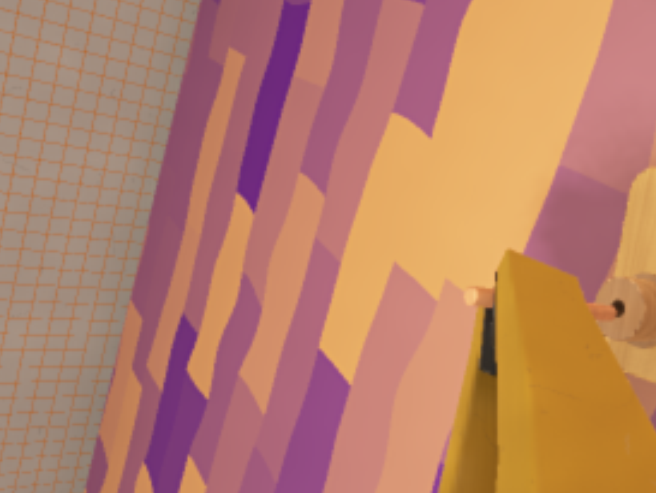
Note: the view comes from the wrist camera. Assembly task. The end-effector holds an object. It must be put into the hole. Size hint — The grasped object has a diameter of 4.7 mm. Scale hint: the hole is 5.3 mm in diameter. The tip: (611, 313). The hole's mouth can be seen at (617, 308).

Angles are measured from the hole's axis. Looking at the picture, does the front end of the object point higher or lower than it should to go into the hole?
lower
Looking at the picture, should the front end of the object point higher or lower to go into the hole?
higher
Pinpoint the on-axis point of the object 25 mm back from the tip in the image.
(553, 306)
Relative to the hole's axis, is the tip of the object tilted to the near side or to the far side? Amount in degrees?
far side, 1 degree
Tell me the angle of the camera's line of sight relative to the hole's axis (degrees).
39 degrees
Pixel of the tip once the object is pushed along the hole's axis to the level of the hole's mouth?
(611, 313)
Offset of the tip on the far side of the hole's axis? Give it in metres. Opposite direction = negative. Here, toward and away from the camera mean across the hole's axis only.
0.0022
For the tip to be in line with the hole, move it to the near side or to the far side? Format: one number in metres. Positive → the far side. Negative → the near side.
-0.0022
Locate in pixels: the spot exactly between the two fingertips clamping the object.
(526, 295)
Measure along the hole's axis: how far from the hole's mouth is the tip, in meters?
0.0002 m
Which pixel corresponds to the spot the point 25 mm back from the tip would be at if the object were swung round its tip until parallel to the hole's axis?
(552, 310)
